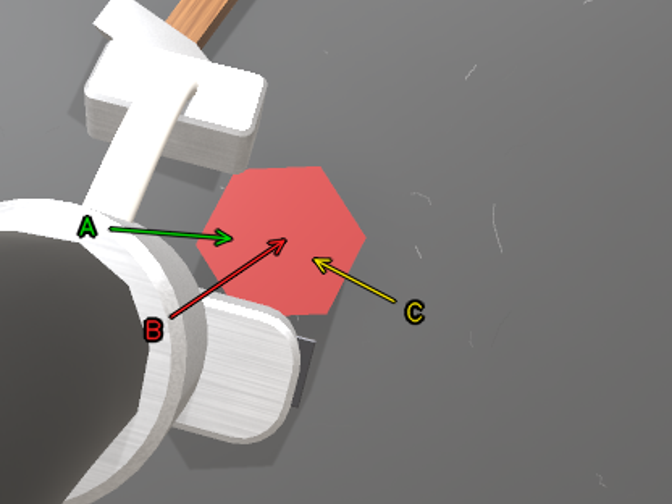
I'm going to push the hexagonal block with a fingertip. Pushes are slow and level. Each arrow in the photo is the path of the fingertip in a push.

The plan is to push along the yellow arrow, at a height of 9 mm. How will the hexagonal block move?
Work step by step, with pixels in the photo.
The push goes from (394, 301) to (315, 260).
In the photo, it goes mostly left.
The center of mass is at (281, 242).
The push's line passes through the center of mass.
Pushing left, through the center of mass, slides it with almost no turn.
Answer: It slides along with almost no turn.
